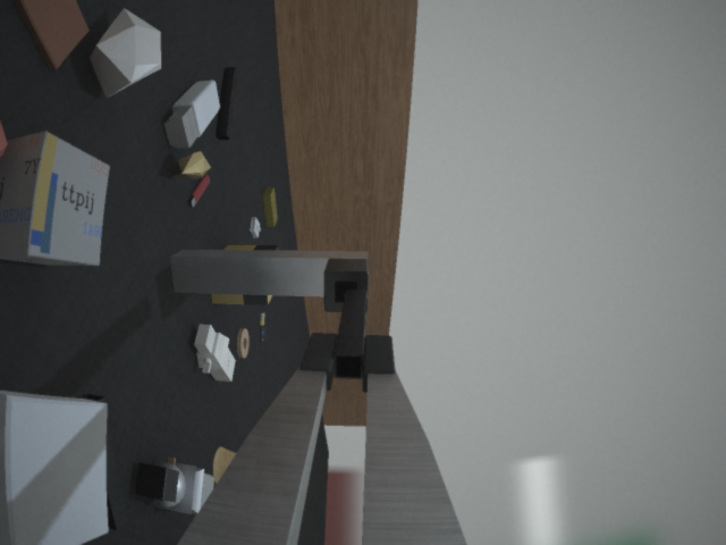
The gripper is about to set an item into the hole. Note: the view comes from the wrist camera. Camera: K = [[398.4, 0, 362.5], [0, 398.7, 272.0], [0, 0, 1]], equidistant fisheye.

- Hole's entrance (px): [346, 291]
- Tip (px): [356, 299]
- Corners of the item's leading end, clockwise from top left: [345, 289], [366, 290], [366, 309], [345, 308]
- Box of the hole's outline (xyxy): [334, 280, 357, 302]
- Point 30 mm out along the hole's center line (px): [343, 314]
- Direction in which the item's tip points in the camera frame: [0.03, -0.31, 0.95]
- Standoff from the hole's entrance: 9.8 mm
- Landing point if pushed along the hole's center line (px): [356, 292]
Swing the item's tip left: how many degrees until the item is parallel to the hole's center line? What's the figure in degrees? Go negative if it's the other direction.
1.3
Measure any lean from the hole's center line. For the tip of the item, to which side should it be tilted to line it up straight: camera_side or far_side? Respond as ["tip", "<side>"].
["tip", "far_side"]
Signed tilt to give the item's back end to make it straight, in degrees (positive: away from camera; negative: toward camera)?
-1.7°
